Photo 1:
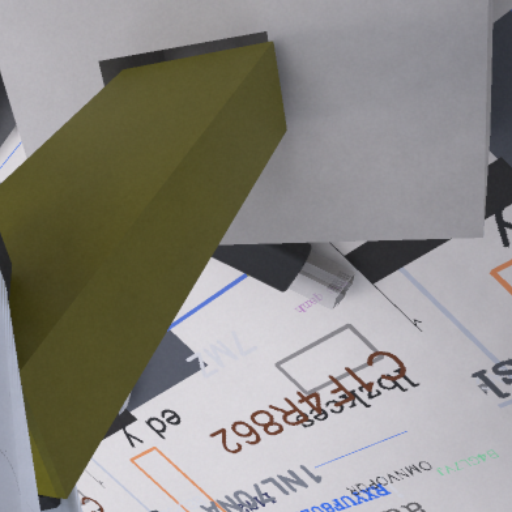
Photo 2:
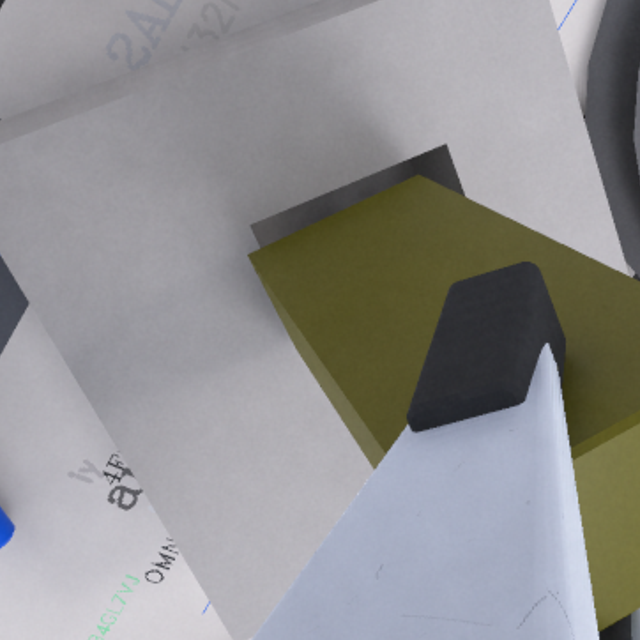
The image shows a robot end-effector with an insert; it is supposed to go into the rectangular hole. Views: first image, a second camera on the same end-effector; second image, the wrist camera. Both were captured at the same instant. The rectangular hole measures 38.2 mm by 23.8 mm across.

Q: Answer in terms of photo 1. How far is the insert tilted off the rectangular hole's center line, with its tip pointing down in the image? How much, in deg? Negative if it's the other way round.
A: -1

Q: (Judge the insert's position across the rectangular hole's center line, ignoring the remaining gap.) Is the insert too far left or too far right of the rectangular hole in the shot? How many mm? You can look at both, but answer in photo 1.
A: Right, 4.2 mm

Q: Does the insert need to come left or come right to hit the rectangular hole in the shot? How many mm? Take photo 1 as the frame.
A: Left, 4.2 mm

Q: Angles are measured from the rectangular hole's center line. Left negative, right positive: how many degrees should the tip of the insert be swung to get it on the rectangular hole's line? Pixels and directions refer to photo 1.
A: -2°

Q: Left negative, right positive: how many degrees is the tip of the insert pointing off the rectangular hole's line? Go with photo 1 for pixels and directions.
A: 2°

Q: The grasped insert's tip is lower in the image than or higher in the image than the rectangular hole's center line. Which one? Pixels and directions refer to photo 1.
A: Higher

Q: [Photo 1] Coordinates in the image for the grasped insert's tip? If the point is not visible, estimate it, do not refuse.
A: (203, 97)

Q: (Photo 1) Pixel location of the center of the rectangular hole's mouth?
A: (186, 99)

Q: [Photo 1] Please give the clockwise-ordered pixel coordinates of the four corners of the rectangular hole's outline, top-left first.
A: (98, 61), (266, 31), (280, 139), (120, 155)

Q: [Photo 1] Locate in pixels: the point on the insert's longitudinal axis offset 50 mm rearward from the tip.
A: (114, 205)

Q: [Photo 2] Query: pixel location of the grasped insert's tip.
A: (355, 261)

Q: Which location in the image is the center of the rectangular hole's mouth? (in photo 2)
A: (375, 244)

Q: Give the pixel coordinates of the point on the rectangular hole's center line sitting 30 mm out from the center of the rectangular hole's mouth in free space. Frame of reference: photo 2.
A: (415, 284)

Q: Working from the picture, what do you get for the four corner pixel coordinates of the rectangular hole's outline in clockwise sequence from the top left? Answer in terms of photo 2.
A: (249, 225), (446, 143), (488, 261), (305, 342)

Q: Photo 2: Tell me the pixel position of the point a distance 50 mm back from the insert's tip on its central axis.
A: (439, 336)

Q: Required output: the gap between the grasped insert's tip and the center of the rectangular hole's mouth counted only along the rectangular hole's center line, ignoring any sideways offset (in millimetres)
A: 2.6 mm

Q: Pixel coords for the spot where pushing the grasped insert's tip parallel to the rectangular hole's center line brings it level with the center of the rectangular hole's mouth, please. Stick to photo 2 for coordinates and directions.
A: (353, 258)

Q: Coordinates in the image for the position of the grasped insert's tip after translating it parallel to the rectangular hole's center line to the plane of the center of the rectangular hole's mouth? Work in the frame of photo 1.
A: (206, 93)

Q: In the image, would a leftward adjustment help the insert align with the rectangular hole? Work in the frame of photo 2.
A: No

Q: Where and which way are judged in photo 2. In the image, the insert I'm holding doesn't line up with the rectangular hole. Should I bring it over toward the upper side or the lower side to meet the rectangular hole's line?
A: upper

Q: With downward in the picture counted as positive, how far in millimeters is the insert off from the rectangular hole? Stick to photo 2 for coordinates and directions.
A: +2.2 mm
